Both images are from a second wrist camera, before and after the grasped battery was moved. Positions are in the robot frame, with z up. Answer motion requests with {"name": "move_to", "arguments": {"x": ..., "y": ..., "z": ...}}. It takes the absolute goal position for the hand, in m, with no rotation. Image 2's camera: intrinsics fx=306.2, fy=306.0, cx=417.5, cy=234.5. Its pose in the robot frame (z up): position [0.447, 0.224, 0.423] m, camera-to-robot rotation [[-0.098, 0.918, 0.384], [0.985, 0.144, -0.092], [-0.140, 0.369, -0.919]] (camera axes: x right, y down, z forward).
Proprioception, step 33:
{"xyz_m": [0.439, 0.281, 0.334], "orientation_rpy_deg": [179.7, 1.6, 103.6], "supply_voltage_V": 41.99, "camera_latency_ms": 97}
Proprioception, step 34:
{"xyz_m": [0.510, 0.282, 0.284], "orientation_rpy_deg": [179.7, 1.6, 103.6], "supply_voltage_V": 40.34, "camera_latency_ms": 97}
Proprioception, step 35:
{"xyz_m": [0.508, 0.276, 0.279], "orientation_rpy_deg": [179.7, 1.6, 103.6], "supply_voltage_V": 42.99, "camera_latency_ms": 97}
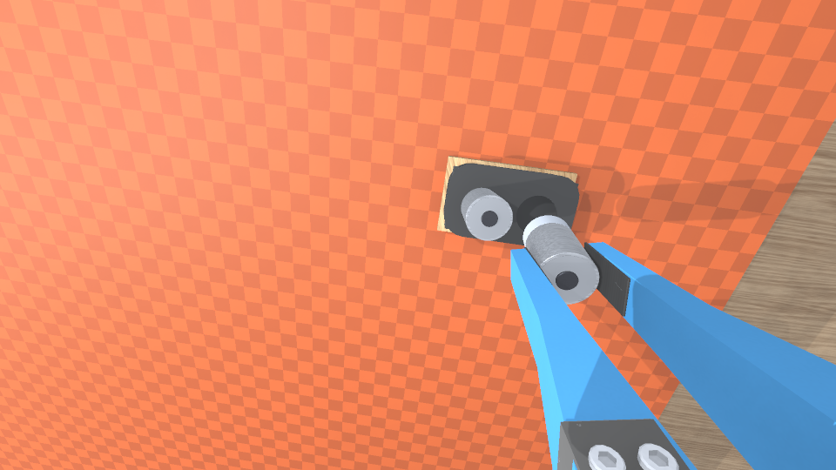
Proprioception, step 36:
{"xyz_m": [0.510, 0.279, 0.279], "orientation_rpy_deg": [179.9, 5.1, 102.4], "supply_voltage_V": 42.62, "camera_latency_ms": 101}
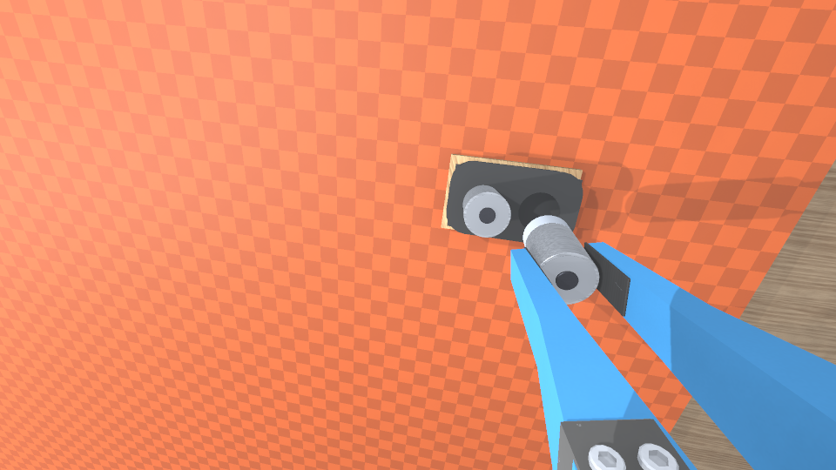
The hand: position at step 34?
[0.510, 0.282, 0.284]
